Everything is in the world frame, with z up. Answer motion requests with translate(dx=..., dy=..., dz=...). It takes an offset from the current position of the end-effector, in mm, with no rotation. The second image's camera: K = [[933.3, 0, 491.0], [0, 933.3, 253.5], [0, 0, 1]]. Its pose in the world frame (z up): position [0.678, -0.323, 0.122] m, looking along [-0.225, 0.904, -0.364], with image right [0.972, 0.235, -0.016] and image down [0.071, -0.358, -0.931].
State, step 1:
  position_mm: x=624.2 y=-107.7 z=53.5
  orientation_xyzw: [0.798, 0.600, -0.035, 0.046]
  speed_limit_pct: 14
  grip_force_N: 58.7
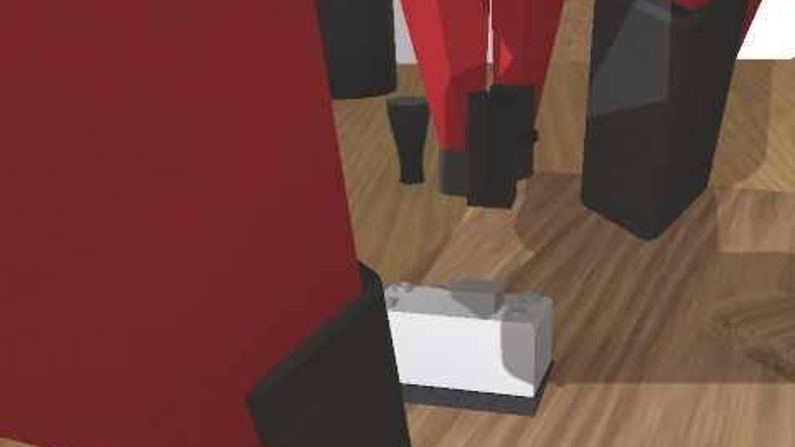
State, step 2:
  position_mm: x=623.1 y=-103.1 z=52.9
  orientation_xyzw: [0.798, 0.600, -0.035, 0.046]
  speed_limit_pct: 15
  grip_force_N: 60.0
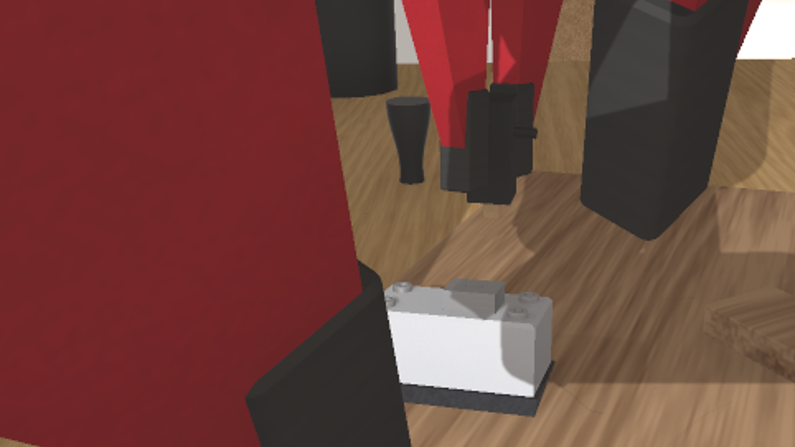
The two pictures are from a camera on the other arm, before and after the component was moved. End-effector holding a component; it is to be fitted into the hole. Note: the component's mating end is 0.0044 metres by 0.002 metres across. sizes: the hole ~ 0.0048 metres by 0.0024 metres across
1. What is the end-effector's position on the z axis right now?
52.9
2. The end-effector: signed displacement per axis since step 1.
x=-1.1 y=4.6 z=-0.6
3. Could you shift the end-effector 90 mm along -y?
translate(dx=0.0, dy=-90.0, dz=0.0)
